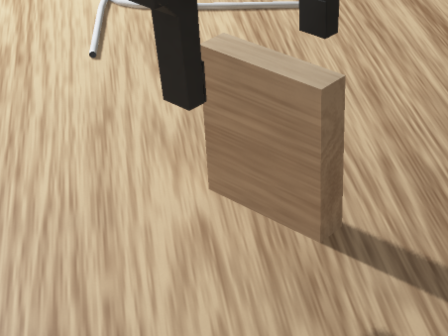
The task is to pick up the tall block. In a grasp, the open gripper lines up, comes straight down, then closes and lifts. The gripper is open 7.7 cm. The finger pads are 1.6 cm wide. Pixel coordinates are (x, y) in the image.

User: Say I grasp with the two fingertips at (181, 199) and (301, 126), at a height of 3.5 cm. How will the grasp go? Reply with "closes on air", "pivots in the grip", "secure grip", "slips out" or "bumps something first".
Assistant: secure grip
